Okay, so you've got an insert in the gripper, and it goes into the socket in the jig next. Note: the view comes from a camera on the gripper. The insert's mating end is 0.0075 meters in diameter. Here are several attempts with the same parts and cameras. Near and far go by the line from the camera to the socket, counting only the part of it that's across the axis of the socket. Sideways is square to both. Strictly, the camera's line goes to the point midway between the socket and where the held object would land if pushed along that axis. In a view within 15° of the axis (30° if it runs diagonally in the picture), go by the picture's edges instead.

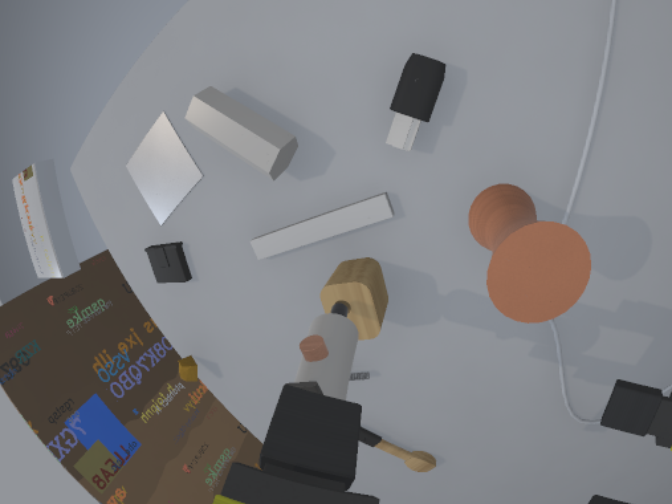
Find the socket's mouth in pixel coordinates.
(342, 308)
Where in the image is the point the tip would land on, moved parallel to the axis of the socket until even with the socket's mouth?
(343, 303)

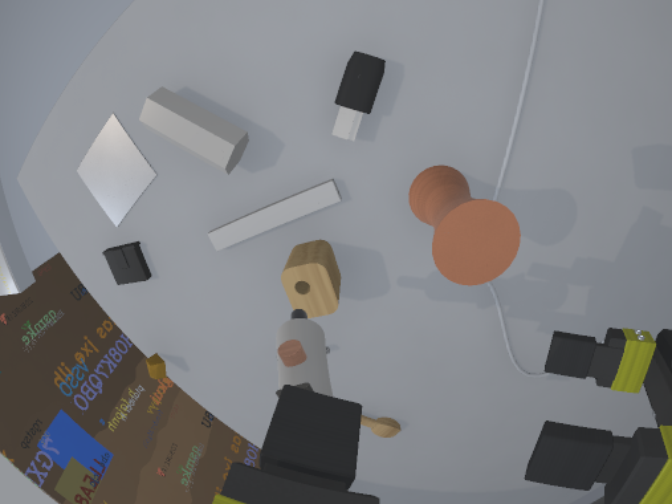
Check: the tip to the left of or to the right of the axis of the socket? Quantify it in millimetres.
right, 2 mm
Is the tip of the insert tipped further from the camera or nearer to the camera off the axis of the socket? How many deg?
further, 5°
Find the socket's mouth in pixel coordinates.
(302, 288)
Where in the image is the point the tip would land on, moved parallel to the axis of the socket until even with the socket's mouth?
(305, 289)

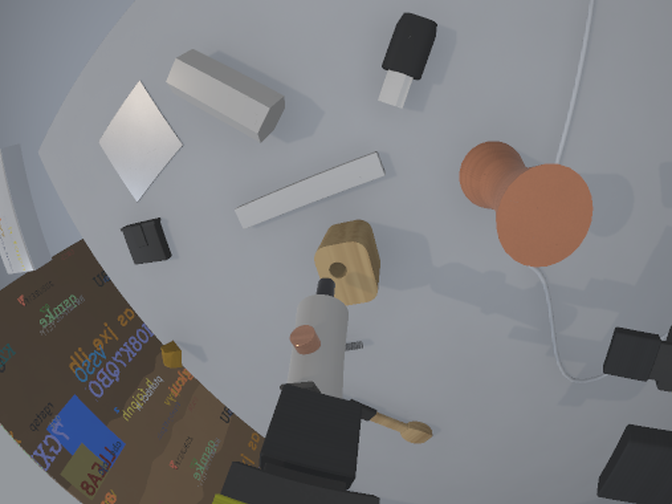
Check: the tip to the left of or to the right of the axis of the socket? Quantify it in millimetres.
left, 3 mm
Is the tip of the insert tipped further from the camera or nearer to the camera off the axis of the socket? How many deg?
nearer, 9°
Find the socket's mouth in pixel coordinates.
(338, 270)
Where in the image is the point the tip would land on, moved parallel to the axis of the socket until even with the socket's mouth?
(330, 272)

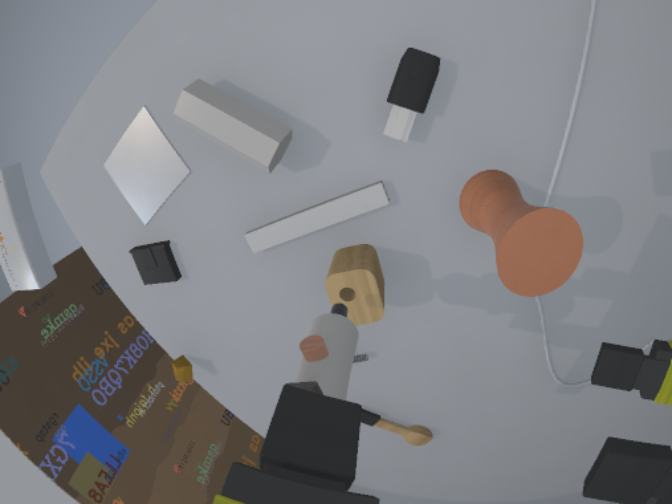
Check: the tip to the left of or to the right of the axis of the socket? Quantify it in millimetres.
left, 2 mm
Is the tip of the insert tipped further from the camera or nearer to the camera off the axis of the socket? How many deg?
0°
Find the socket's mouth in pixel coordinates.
(347, 294)
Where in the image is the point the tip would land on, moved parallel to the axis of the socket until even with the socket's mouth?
(343, 293)

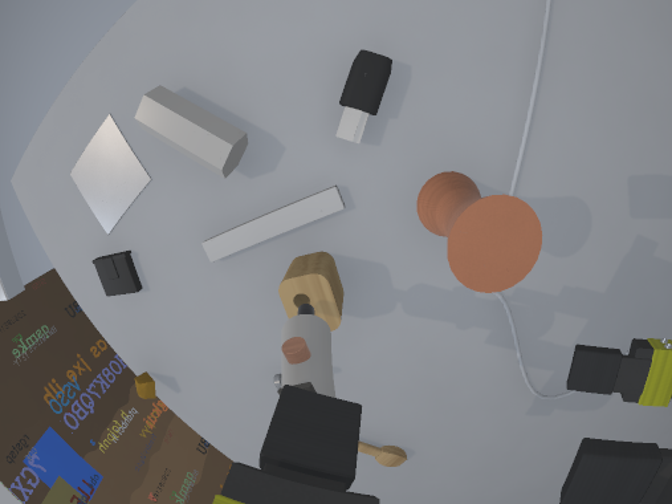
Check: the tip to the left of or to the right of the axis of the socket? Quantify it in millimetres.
right, 3 mm
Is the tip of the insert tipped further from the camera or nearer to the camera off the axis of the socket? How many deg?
nearer, 2°
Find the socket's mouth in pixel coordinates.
(302, 301)
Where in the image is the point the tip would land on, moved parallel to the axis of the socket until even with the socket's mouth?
(308, 303)

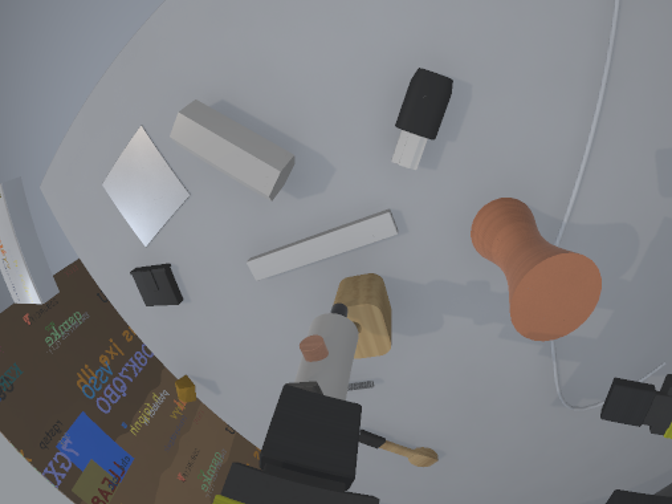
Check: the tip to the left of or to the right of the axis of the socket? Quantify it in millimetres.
left, 8 mm
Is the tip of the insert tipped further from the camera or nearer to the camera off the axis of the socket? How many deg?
0°
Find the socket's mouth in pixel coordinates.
(353, 328)
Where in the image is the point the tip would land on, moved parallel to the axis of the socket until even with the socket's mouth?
(340, 308)

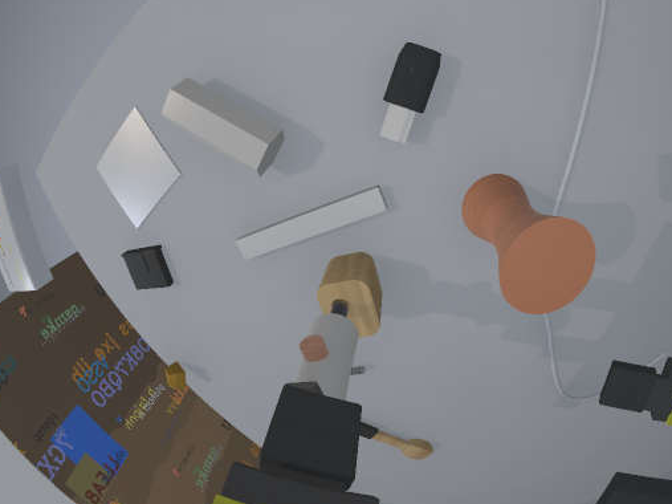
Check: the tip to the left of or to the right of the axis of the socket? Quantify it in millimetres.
0 mm
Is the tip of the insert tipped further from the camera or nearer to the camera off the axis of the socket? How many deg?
0°
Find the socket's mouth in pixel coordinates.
(340, 306)
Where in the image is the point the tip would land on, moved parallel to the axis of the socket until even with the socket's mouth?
(340, 306)

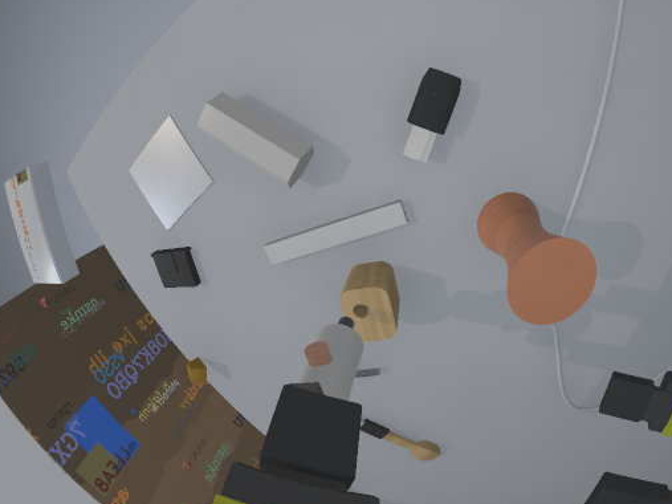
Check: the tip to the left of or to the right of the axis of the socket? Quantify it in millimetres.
left, 5 mm
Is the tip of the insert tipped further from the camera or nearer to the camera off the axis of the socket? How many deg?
further, 5°
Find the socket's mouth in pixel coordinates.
(361, 311)
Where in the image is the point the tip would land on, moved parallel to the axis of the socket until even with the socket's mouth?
(351, 308)
